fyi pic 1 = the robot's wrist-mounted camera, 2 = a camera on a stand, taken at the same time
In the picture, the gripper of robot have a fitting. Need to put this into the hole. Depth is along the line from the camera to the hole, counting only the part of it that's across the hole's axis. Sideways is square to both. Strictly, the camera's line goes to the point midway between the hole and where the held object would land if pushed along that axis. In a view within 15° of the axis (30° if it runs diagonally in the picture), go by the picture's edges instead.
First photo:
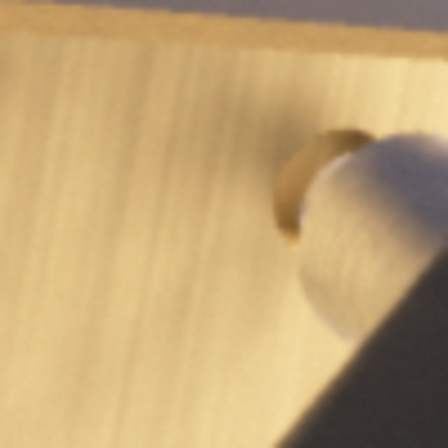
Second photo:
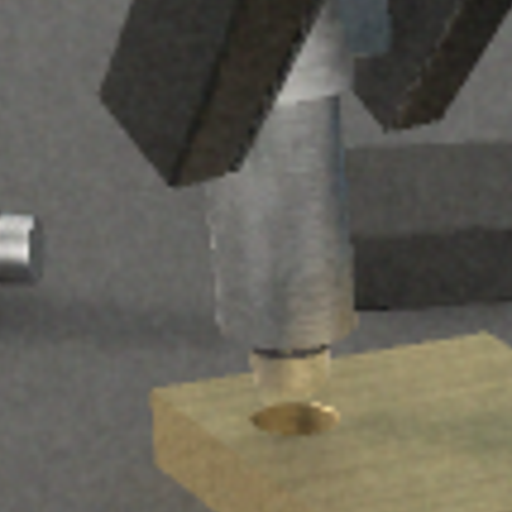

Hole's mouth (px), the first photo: (336, 193)
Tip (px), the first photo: (354, 207)
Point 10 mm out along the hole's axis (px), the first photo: (404, 247)
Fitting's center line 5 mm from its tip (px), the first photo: (390, 231)
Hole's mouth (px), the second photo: (295, 418)
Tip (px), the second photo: (292, 382)
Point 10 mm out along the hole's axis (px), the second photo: (291, 327)
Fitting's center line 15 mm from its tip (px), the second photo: (280, 243)
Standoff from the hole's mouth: 4 mm
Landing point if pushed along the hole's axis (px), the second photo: (294, 422)
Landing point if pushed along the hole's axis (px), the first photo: (325, 184)

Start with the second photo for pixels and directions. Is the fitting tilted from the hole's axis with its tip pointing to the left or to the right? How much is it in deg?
3° right

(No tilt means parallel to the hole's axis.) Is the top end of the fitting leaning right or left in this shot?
Left.

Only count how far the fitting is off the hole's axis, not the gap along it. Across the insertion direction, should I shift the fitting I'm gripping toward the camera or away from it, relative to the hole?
I should shift it away from the camera.

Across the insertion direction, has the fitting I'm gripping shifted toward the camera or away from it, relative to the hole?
It has shifted toward the camera.
